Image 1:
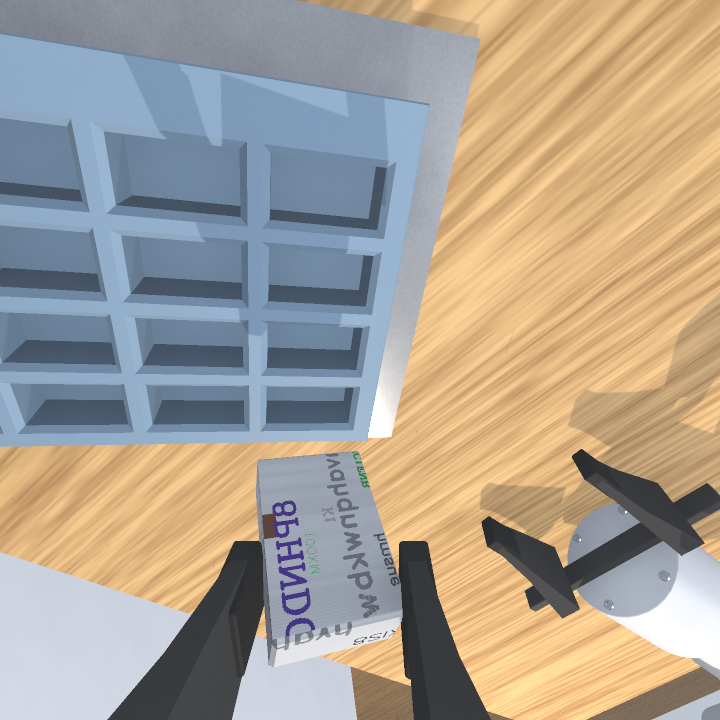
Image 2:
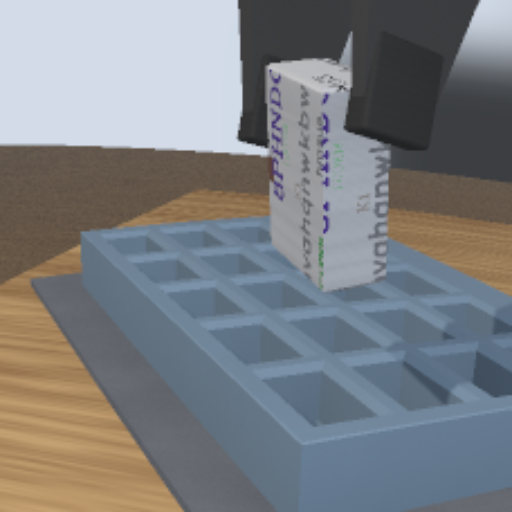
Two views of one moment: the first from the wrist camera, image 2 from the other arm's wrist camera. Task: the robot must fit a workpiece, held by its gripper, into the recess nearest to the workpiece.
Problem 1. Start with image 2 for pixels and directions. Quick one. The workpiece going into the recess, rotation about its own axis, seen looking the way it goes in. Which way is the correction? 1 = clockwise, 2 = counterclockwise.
2
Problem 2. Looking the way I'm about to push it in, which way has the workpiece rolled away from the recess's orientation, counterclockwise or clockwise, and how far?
Clockwise, 2°.
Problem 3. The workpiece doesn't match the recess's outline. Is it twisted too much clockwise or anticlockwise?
clockwise
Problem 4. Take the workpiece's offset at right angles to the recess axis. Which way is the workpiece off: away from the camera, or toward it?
away
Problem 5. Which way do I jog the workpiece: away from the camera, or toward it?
toward
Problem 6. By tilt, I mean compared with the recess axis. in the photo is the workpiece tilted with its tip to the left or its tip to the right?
right
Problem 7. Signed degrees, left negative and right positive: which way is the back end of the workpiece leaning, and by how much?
-3°
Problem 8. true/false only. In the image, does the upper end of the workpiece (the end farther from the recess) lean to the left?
true
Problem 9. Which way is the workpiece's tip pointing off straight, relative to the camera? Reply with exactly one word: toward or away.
away
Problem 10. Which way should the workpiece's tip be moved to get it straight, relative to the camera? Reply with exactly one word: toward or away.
toward
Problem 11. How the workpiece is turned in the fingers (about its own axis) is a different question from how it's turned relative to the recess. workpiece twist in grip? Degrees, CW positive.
+13°
